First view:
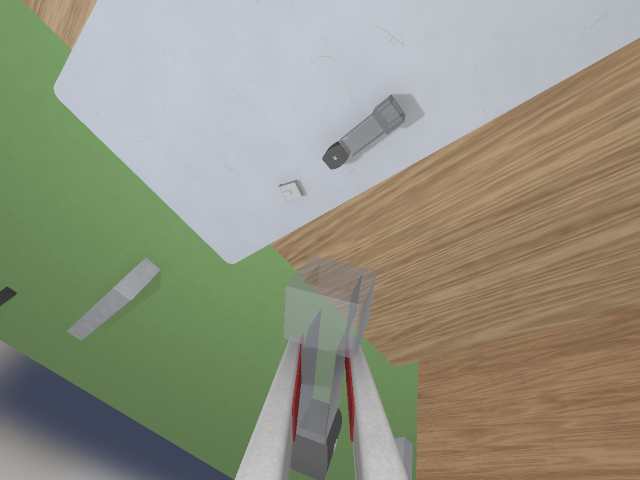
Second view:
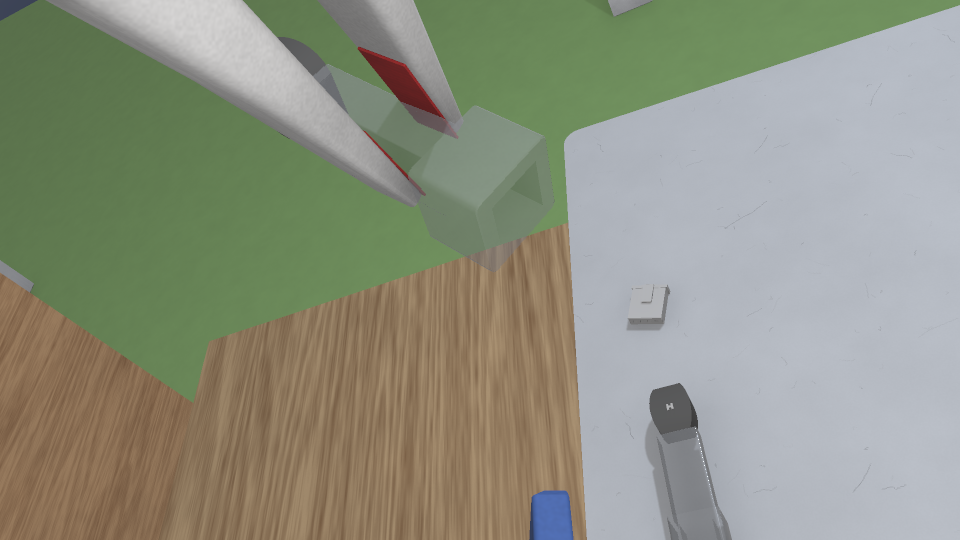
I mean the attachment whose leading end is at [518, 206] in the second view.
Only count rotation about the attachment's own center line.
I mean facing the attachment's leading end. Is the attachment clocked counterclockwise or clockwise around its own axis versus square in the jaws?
Clockwise
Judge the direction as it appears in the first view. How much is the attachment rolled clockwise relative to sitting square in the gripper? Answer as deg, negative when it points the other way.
+18
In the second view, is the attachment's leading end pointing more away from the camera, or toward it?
Toward
